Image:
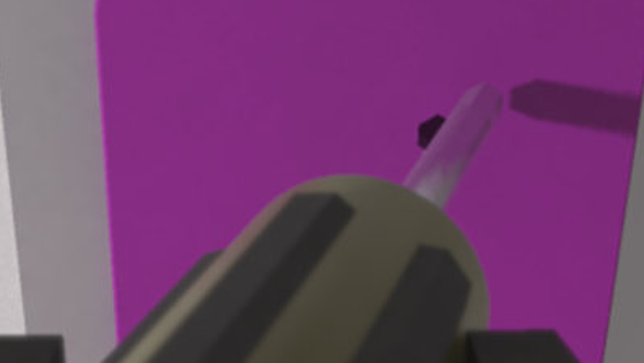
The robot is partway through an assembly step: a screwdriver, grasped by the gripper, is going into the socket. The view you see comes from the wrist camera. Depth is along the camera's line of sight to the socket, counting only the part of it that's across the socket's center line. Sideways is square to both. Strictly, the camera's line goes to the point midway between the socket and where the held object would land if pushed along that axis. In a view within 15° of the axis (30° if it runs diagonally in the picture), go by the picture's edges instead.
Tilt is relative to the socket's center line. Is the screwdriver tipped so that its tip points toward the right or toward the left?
Its tip points toward the right.

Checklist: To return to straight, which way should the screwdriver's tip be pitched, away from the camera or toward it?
The tip should be pitched 11° toward the camera.

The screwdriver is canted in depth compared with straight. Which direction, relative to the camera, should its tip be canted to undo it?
Toward the camera

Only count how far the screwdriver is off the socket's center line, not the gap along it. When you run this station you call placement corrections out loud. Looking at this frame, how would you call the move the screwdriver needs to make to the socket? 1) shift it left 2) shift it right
1

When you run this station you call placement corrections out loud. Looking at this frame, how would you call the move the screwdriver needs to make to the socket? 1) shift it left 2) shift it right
1

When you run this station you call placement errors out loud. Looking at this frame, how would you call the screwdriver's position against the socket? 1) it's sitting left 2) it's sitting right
2

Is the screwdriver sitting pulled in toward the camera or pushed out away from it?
Pulled in toward the camera, 2 mm.

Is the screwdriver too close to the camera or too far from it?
Too close
